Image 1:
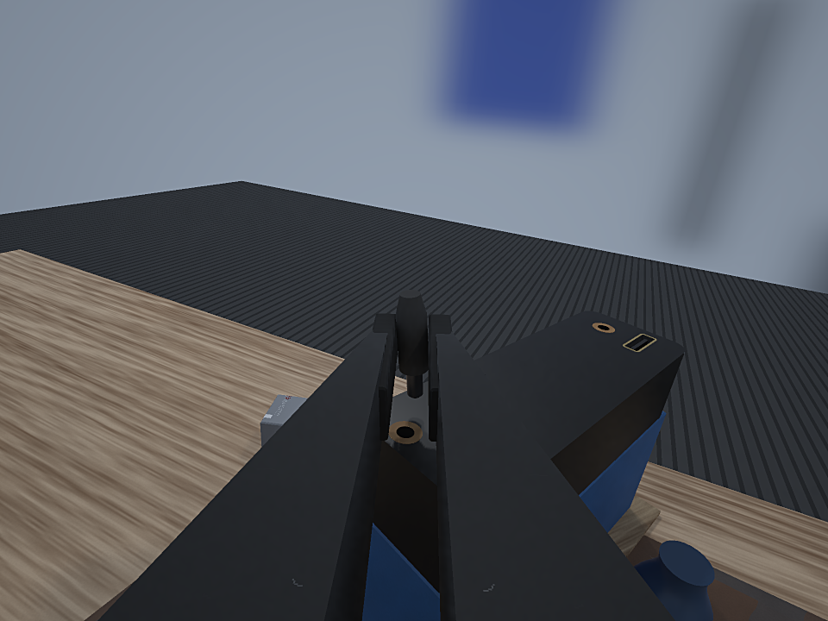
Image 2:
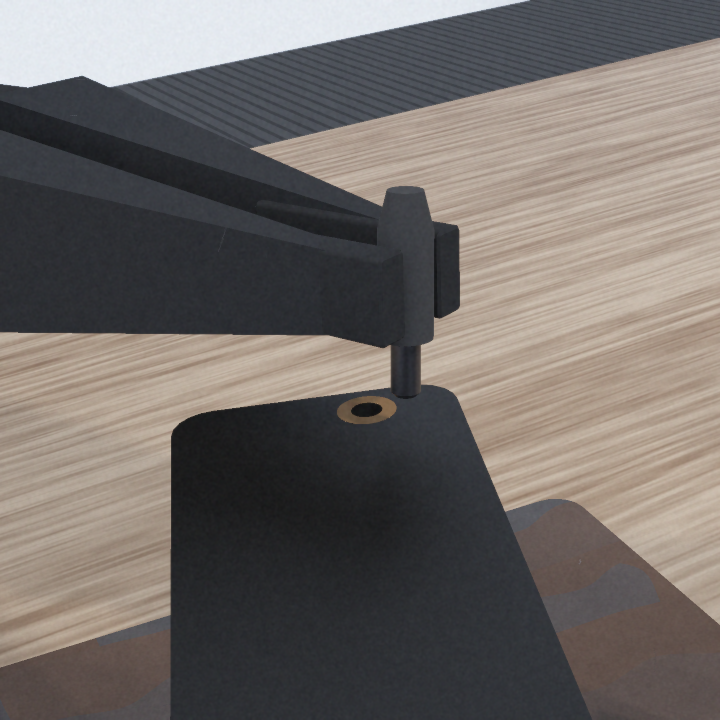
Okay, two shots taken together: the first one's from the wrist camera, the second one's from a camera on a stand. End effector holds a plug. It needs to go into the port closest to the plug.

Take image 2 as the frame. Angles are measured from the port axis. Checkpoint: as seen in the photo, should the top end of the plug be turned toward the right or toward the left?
left
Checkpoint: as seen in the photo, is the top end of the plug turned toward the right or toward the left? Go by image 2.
right
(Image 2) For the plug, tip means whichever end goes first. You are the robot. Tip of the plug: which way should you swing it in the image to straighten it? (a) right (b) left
a
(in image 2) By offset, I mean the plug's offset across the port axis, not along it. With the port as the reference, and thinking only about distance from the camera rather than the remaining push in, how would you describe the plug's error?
Closer to the camera than the target
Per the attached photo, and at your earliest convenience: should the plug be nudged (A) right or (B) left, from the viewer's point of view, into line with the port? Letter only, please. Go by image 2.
B
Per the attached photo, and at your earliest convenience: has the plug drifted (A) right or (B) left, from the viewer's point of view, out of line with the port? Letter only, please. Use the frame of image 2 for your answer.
A
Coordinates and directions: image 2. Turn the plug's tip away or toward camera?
away
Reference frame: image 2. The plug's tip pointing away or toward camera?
toward
